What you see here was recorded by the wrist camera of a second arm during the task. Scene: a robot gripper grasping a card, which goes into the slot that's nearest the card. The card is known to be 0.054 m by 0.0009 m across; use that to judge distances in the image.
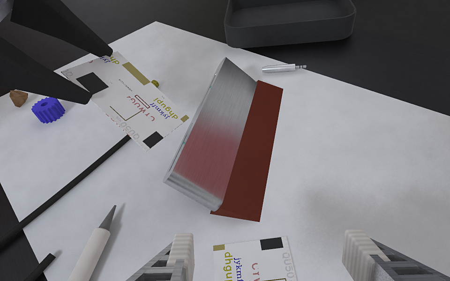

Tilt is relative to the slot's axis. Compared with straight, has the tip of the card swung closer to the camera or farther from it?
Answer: closer
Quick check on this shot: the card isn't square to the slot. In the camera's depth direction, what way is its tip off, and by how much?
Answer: Toward the camera, 17.2°
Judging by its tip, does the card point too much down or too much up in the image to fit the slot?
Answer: down
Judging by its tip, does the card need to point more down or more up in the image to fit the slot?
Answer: up
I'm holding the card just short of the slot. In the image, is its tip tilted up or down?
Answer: Down
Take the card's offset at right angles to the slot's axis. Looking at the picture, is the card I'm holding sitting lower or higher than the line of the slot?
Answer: higher
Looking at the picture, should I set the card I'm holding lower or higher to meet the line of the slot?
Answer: lower
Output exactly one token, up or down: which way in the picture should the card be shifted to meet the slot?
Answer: down
